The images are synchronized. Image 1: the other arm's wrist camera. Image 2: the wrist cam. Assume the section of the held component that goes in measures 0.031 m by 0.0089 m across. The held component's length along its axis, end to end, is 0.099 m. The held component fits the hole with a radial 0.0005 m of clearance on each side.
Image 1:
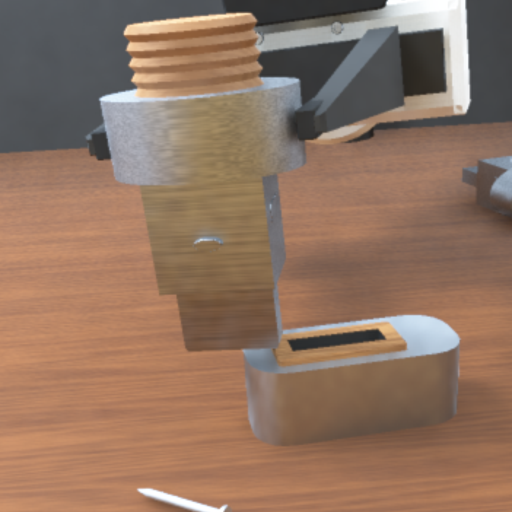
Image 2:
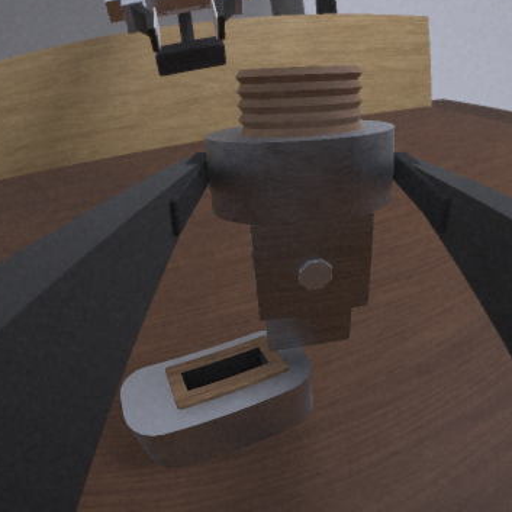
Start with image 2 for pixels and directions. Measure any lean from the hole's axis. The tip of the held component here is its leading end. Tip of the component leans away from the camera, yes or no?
No
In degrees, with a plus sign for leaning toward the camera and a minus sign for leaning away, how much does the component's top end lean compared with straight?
-2°
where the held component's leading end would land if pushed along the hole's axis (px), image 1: (235,349)
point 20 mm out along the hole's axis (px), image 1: (335,283)
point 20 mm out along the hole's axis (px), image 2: (213,331)
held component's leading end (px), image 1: (234,344)
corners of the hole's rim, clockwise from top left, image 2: (180,372), (258,346), (269,362), (187,391)
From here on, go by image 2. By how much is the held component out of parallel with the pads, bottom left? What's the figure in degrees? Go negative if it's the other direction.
-3
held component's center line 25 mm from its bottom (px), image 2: (306,287)
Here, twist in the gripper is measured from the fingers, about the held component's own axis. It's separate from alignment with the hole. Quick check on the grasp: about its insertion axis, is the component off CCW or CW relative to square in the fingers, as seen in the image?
CCW
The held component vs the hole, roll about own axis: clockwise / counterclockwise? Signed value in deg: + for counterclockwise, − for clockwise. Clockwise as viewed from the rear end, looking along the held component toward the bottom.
-18
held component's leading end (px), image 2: (307,338)
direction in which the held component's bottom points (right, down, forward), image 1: [0.09, 0.90, 0.44]
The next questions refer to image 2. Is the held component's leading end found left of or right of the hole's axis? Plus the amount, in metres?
0.0330 m right
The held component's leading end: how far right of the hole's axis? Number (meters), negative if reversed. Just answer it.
0.0330
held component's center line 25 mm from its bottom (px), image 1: (224,272)
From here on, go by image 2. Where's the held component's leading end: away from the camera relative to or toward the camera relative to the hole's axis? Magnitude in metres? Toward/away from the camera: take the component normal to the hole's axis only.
0.0077 m away
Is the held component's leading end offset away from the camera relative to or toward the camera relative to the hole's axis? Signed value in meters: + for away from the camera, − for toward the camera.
0.0077
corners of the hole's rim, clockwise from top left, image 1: (286,339), (378,328), (387,339), (292,351)
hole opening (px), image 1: (336,339)
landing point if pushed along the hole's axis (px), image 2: (307,341)
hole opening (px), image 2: (224,368)
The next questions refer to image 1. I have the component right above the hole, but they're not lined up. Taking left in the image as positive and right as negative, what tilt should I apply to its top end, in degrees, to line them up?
-3°
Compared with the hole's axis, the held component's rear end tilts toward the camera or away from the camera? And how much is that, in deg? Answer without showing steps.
1° toward
